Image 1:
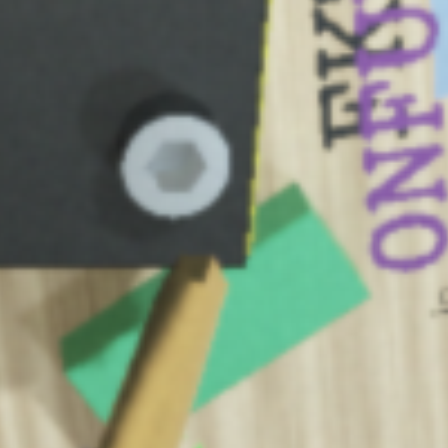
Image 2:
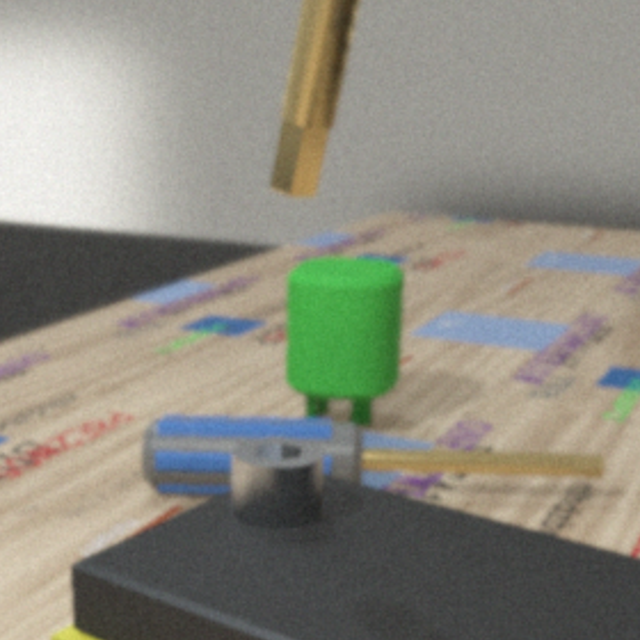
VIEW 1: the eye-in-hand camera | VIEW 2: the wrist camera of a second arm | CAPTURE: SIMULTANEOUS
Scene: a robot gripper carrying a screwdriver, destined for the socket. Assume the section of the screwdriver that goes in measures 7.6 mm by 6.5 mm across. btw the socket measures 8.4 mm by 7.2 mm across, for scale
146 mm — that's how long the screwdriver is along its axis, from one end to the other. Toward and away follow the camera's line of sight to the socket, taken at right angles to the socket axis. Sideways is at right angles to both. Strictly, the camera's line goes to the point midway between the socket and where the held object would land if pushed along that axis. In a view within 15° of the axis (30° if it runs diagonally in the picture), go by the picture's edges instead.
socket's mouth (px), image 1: (176, 166)
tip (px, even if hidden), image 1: (195, 280)
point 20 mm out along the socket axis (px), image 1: (195, 221)
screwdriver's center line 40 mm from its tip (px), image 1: (147, 421)
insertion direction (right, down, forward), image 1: [0.00, -0.47, 0.88]
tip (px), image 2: (293, 190)
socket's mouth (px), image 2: (278, 451)
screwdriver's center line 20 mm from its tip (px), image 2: (322, 46)
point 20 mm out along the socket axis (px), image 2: (279, 326)
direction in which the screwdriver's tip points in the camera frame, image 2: [-0.18, 0.85, 0.50]
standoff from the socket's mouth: 40.3 mm
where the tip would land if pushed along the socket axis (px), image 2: (288, 456)
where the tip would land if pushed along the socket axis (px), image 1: (158, 162)
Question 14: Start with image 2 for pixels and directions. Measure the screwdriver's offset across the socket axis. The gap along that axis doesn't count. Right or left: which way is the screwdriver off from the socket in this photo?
It's off to the right.
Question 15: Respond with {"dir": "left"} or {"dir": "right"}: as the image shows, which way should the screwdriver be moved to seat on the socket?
{"dir": "left"}
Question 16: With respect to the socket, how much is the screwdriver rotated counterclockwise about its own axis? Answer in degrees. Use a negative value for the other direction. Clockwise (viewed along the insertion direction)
0.0
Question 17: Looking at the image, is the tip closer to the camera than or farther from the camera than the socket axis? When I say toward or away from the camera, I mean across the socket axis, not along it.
closer
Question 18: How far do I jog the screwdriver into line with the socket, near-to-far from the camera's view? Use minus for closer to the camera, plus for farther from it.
+1.9 mm
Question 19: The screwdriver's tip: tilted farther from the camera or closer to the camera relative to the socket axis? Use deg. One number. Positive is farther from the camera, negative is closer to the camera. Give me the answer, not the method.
+10.0
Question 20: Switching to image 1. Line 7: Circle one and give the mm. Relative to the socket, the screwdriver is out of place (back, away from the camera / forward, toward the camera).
Forward, toward the camera, 1.4 mm
